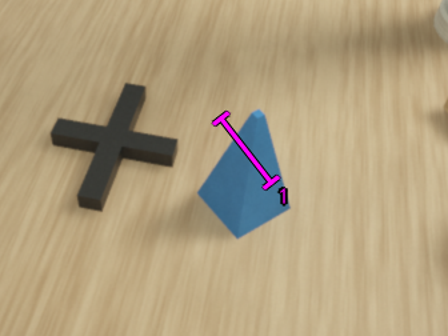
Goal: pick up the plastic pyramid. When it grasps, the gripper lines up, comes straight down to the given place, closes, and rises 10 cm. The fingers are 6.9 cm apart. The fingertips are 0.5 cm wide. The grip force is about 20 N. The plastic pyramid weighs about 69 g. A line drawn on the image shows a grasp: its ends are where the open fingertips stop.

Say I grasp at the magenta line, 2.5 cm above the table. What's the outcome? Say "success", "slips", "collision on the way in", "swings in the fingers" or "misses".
collision on the way in
